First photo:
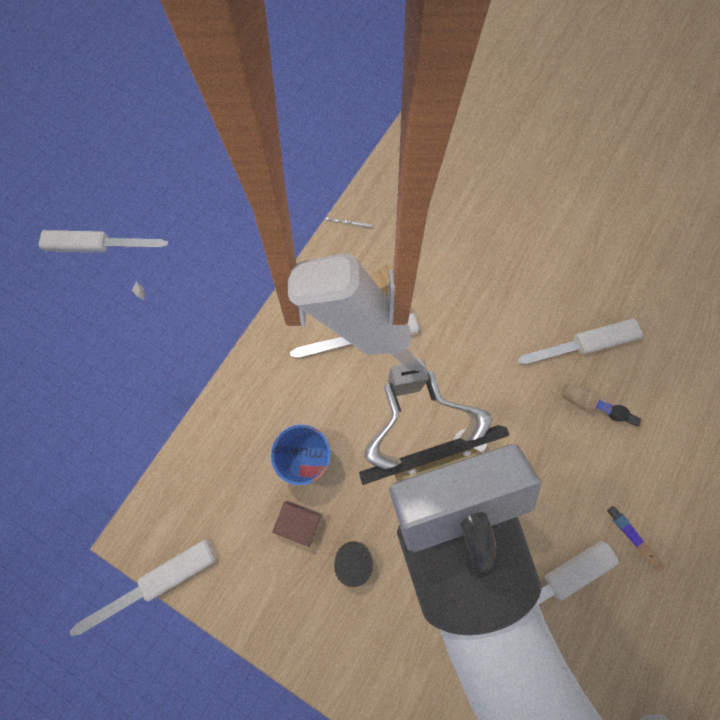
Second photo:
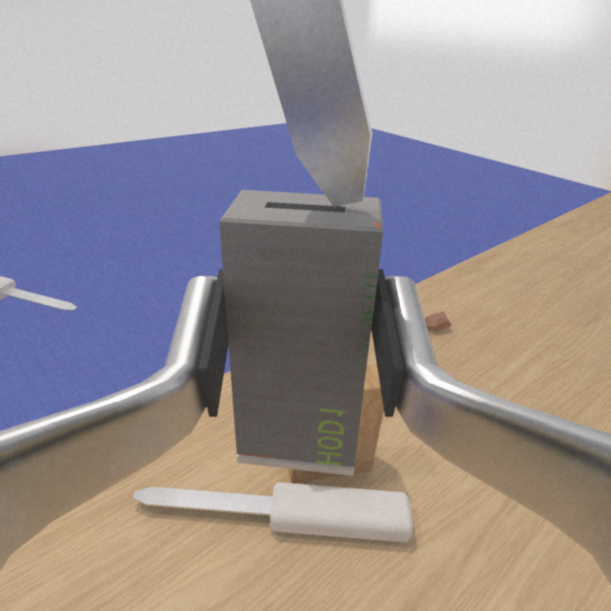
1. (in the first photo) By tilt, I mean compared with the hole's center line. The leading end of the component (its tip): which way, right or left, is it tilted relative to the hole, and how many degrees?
Right, 19°
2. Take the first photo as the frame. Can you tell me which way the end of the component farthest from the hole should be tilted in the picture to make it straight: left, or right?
Right
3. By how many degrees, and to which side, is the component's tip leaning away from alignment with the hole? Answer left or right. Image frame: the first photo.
19 degrees, right
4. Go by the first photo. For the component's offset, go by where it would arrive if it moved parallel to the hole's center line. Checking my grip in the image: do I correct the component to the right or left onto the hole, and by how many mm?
Left, 5.7 mm
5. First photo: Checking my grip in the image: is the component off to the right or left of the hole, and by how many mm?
Right, 5.7 mm
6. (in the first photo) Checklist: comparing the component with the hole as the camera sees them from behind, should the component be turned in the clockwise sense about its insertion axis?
No
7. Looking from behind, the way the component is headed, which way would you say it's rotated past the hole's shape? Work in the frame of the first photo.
Clockwise.
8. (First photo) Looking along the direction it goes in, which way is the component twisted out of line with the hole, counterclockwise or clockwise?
It's twisted 11° clockwise out of line.
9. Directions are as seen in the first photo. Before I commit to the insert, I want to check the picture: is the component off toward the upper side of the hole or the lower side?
It's off toward the upper side in the picture.
